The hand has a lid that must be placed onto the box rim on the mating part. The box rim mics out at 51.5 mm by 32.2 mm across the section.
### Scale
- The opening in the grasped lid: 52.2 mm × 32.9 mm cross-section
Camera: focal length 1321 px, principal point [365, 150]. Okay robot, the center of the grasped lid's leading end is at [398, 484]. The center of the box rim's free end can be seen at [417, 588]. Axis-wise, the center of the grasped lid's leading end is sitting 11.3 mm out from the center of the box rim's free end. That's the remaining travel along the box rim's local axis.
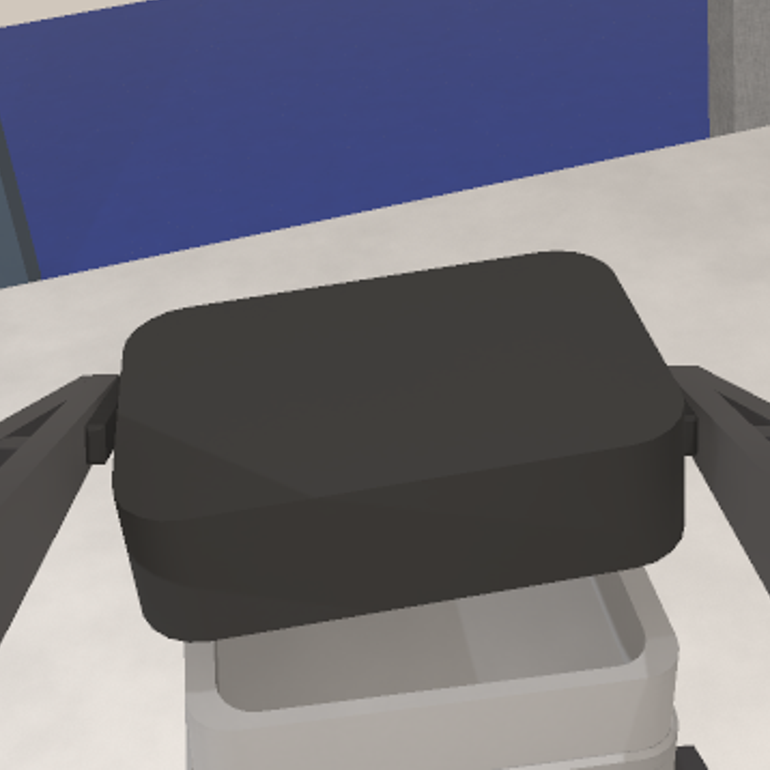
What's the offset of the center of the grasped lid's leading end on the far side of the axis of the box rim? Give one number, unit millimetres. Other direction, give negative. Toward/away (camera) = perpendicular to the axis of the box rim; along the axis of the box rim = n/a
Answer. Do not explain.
3.8
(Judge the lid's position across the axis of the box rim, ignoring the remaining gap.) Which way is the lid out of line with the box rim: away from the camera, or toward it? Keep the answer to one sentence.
It is out of line away from the camera.
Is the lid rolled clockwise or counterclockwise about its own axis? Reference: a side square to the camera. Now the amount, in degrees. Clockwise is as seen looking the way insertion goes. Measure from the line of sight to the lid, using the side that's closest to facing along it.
Counterclockwise, 3°
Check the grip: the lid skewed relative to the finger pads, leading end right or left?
Right
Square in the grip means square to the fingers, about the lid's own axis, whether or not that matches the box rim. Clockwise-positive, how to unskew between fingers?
+7°
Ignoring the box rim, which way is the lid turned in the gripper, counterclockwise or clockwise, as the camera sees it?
It's turned counterclockwise in the gripper.
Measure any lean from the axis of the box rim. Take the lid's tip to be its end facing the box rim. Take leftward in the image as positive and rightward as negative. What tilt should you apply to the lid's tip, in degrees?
5°
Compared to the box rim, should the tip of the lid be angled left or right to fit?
Left.
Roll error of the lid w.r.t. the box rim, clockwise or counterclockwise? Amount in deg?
Clockwise, 1°
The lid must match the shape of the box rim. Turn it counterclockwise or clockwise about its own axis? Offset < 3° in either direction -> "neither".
neither
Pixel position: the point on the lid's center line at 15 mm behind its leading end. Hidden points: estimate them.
[384, 372]
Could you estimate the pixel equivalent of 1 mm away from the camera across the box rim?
6.6
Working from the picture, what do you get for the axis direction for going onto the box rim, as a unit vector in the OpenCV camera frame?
[0.02, 0.90, 0.43]
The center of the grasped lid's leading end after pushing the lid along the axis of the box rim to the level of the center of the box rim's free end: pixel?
[400, 563]
